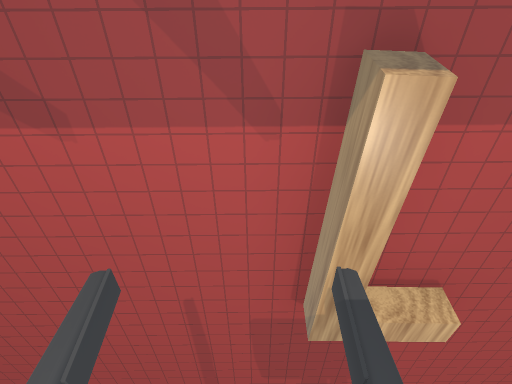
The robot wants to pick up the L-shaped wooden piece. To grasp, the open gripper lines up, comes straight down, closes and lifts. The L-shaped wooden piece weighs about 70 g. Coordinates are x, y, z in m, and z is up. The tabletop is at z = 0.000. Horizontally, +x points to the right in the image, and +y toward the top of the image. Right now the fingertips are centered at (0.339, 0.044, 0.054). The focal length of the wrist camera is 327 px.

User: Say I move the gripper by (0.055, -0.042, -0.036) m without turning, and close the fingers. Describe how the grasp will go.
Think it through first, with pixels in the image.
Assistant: Open fingertips: (272, 269) and (417, 267)
Their height above the table: 0.018 m
Way in: clear.
The fingers overlap it by 0.006 m from their tips.
Width at the pads: 0.021 m
Once gripped, the pads press on it head-on.
Weight: about 70 g
Center of mass: (365, 261), 0.013 m horizontally from the middle of where it's gripped
The pads can hold that.
Answer: It's held firmly, and lifts cleanly.
